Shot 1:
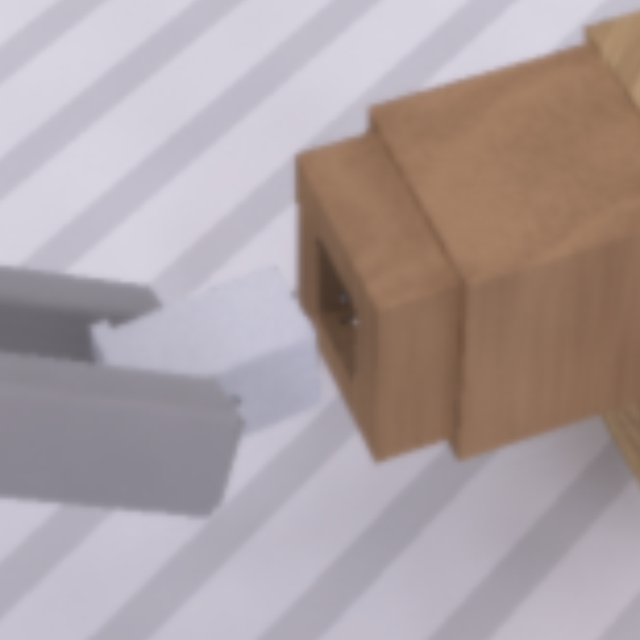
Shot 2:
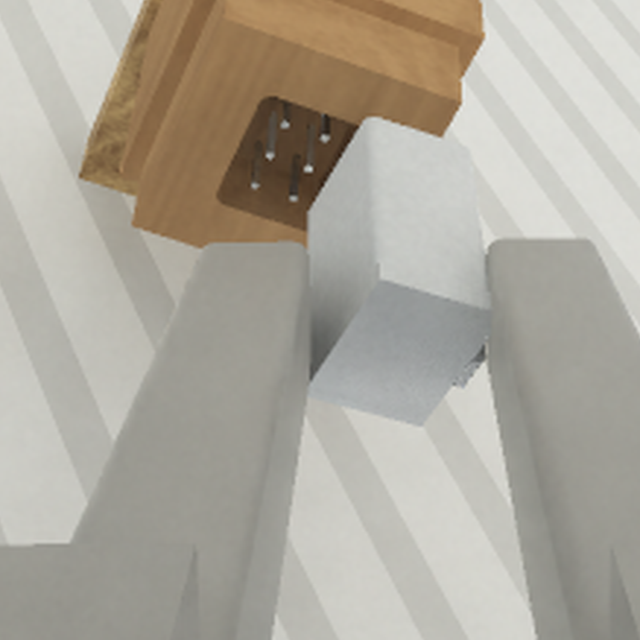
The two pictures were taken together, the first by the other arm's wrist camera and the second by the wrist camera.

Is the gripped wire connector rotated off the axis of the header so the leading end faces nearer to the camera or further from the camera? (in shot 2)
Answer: nearer
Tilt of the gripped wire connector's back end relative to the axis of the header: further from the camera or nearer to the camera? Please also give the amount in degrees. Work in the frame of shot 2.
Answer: 4° further
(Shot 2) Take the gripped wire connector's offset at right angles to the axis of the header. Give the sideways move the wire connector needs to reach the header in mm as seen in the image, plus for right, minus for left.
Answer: -9 mm
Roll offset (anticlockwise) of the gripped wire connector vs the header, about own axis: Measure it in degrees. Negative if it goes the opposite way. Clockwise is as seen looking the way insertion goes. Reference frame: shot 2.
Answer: -2
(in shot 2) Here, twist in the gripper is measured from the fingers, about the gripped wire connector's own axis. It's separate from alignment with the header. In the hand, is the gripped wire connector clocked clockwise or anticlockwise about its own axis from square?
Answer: clockwise
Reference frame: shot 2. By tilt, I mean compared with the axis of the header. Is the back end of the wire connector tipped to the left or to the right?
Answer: right
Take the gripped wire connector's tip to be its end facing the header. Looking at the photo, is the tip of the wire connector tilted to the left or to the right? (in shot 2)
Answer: To the left.
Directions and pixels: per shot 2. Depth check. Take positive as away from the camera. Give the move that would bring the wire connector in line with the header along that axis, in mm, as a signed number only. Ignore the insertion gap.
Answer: +4
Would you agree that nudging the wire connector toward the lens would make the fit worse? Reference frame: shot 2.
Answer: Yes
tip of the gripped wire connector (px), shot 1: (297, 334)
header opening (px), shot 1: (335, 309)
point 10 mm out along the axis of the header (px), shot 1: (252, 335)
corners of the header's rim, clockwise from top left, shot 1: (316, 232), (354, 305), (354, 386), (317, 314)
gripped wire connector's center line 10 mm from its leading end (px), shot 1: (213, 369)
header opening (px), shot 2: (291, 166)
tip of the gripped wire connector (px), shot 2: (387, 182)
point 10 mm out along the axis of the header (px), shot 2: (286, 232)
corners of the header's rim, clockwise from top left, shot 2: (264, 92), (373, 130), (316, 235), (212, 201)
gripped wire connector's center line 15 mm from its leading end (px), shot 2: (397, 300)
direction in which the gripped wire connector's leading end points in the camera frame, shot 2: [-0.03, -0.66, 0.75]
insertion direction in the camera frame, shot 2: [0.02, -0.61, 0.79]
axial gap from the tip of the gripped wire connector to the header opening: 0.007 m
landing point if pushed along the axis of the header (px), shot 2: (387, 134)
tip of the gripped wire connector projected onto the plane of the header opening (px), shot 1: (359, 314)
